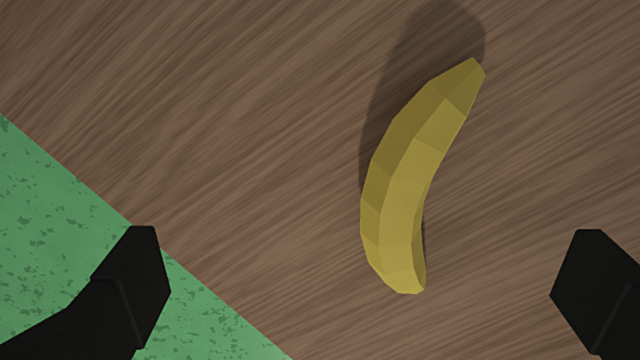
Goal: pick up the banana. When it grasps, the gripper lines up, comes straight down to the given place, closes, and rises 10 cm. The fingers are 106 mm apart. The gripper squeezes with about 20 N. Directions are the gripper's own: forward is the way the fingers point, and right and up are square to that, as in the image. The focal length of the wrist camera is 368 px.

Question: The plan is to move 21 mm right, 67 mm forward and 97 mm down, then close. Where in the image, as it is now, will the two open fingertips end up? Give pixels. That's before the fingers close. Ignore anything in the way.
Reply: (284, 313) and (475, 315)

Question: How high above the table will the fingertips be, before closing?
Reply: 13 mm

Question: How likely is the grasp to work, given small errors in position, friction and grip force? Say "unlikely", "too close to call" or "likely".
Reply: unlikely

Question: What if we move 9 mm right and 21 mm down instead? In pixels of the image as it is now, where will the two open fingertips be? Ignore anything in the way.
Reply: (210, 315) and (569, 319)

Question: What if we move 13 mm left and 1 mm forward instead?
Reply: (118, 257) and (510, 260)

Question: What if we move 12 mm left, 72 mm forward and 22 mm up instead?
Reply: (192, 102) and (450, 103)

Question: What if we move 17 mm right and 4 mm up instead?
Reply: (224, 249) and (630, 252)

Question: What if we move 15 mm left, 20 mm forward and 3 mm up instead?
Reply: (138, 209) and (478, 212)
